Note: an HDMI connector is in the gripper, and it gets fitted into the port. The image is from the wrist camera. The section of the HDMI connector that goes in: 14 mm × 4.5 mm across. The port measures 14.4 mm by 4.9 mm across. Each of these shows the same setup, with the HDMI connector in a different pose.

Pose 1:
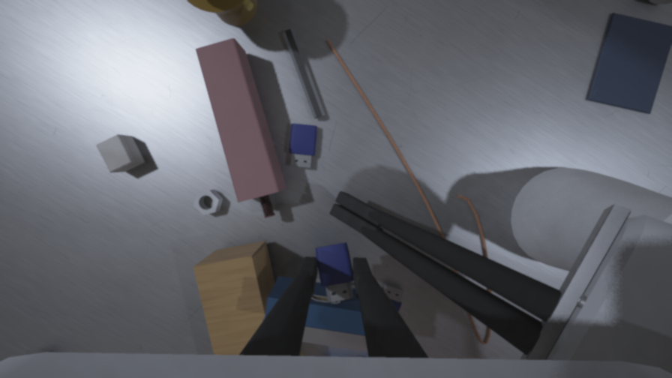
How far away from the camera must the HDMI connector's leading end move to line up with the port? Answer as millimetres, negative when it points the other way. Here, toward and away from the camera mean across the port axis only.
+3.1

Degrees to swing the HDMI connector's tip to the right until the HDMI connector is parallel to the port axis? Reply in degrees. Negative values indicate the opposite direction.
-20

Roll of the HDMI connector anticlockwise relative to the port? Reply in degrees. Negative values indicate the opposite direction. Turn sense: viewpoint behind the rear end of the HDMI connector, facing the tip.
-3

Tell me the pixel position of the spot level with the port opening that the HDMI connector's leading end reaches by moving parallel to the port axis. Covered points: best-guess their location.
(340, 304)

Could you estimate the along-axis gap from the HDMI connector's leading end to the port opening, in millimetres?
2.8 mm

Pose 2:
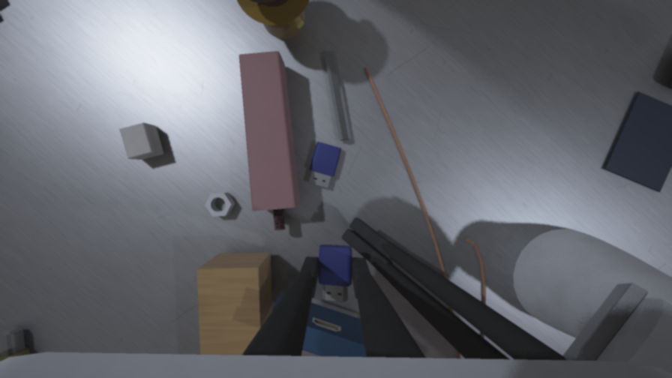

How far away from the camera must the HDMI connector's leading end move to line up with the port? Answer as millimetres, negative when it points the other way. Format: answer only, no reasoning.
-1.6

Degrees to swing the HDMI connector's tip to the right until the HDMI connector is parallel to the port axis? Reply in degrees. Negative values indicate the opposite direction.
-18

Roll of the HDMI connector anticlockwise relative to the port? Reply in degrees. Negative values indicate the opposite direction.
-12

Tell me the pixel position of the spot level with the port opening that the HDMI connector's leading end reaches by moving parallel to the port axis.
(326, 323)

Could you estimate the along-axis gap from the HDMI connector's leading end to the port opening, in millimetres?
14.3 mm

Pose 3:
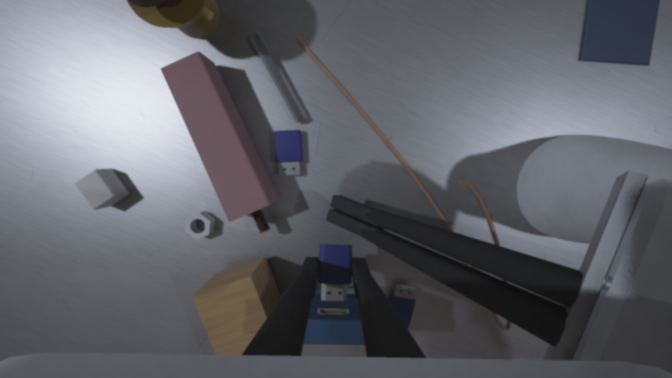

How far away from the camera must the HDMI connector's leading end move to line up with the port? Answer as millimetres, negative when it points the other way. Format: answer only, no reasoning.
-5.8

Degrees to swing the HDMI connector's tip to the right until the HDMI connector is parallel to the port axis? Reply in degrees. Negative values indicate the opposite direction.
+1

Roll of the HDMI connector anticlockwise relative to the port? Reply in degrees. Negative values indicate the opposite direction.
+6

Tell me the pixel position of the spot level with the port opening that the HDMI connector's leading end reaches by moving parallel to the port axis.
(333, 306)

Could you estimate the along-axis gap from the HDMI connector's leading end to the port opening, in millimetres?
3.6 mm

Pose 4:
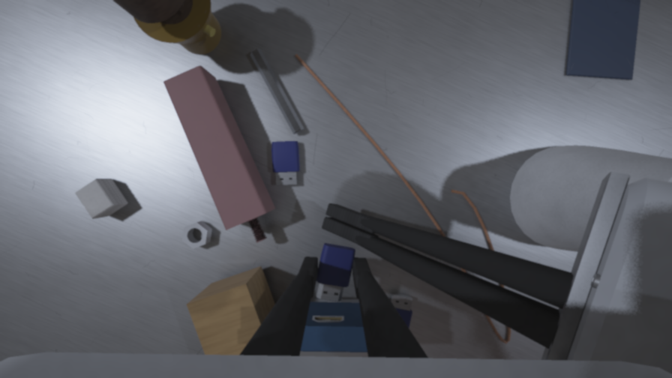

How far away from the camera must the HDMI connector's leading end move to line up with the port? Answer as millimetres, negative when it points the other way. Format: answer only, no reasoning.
-9.9

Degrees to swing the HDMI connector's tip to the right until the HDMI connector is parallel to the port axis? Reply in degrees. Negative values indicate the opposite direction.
+11

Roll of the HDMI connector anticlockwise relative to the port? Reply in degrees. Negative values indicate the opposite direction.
+9

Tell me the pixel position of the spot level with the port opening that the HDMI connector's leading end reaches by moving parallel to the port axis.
(328, 311)

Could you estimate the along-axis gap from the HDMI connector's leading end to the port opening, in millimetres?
6.8 mm

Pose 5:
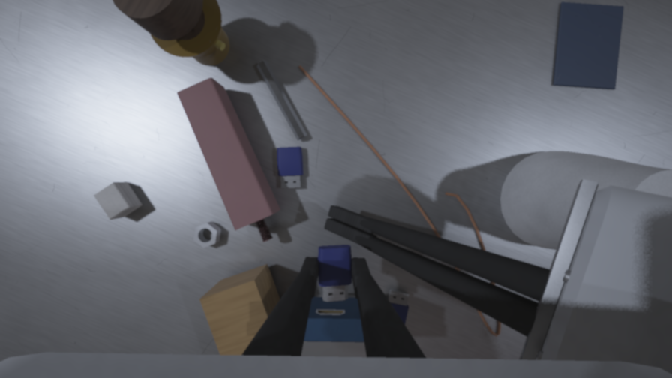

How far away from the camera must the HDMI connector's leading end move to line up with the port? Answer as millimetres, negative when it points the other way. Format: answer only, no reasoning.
+4.5

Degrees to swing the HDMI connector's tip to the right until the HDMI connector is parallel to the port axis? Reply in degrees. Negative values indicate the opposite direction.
-2

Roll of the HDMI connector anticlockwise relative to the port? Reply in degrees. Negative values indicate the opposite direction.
+9

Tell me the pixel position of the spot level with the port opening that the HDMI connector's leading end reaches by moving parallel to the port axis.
(335, 315)

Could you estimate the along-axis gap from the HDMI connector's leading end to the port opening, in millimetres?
9.2 mm

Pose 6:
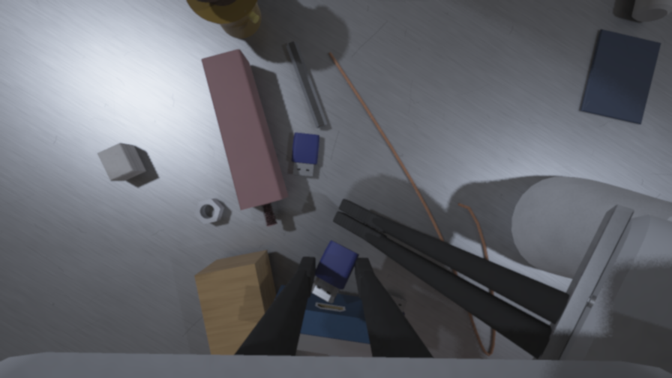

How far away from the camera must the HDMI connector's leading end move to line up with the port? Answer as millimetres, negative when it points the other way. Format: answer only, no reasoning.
+0.6

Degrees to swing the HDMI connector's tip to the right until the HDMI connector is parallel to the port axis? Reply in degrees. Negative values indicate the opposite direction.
+17

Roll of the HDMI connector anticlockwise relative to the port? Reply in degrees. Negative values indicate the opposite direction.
-17

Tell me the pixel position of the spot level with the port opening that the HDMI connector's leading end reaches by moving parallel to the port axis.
(319, 306)

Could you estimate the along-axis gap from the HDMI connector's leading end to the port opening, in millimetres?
5.0 mm

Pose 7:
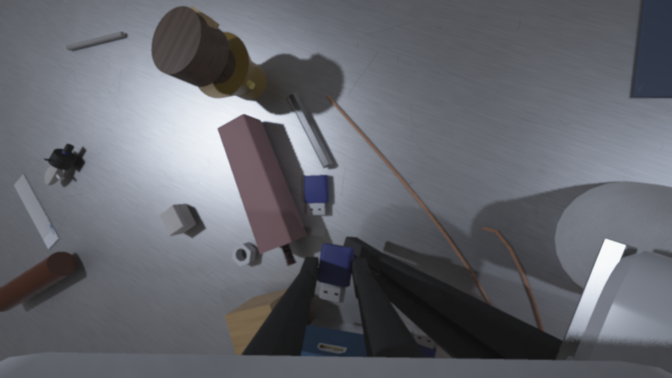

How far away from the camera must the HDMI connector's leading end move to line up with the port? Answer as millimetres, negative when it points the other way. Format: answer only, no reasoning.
+3.4

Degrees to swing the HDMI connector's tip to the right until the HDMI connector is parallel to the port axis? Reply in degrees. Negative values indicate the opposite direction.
+6

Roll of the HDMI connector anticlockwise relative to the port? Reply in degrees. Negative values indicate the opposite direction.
+1

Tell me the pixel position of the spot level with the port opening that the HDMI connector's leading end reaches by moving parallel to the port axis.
(329, 351)

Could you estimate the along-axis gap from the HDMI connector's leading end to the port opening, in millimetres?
29.0 mm

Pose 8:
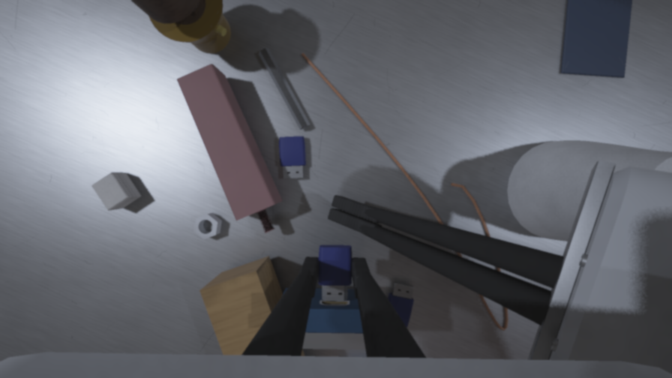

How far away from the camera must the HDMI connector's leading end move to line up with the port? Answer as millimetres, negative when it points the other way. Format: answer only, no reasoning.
0.0

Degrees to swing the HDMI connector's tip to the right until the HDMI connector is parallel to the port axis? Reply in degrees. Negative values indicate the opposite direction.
0

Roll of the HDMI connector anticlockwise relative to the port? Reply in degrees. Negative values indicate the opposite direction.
0

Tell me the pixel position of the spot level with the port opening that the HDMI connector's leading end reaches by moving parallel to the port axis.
(334, 303)

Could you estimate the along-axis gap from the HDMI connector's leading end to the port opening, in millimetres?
1.9 mm
